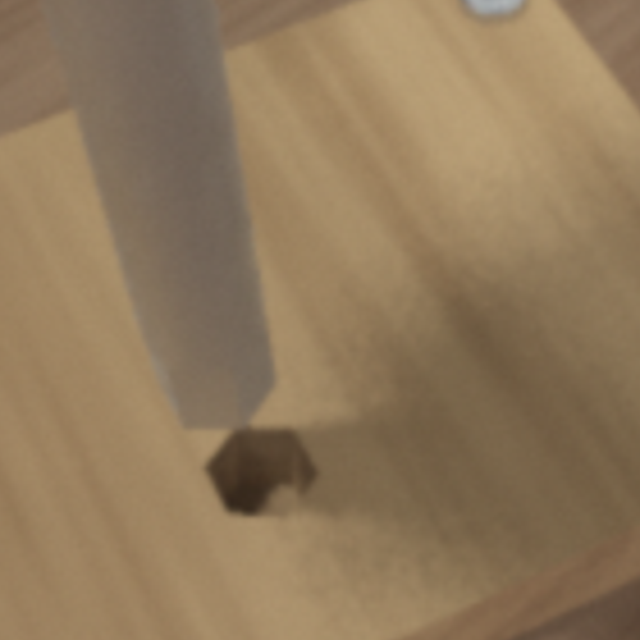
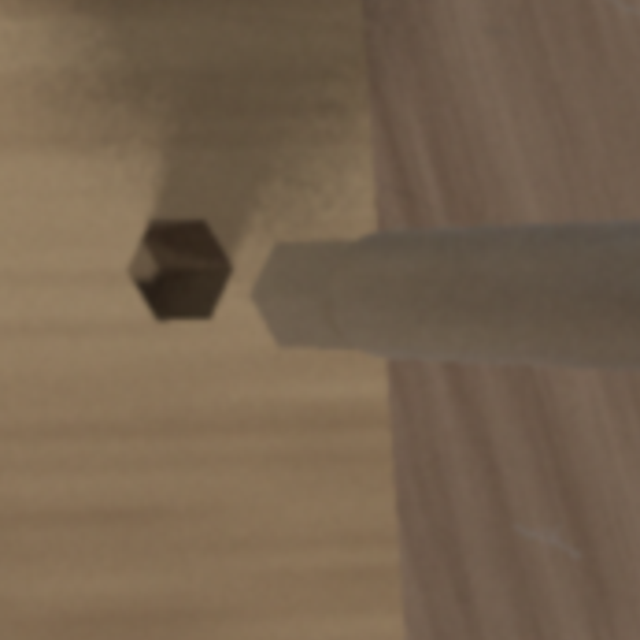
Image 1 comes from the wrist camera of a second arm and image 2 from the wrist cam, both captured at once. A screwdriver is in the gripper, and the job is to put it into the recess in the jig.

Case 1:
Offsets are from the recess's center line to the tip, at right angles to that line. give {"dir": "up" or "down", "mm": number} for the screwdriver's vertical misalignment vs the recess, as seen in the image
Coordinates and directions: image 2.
{"dir": "down", "mm": 3.2}
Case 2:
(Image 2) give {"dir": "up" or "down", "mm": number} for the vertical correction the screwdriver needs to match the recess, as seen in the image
{"dir": "up", "mm": 3.2}
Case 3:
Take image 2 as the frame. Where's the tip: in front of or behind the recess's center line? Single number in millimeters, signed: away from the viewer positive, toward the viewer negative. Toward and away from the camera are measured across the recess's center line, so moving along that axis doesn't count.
-0.5
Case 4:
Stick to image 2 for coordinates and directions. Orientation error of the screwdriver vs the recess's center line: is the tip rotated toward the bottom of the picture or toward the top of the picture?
Up
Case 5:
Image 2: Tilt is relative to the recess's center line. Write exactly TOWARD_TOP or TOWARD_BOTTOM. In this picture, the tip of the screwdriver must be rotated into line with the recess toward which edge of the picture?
TOWARD_BOTTOM
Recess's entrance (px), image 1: (261, 470)
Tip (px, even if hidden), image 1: (218, 385)
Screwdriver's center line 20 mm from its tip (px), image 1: (183, 237)
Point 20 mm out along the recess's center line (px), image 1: (257, 341)
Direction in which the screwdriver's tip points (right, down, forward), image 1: [0.08, 0.48, 0.88]
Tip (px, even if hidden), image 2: (299, 293)
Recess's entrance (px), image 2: (180, 269)
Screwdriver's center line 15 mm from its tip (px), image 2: (436, 294)
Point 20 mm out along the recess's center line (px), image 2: (332, 244)
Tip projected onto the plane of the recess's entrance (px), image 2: (181, 309)
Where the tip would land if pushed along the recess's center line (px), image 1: (224, 485)
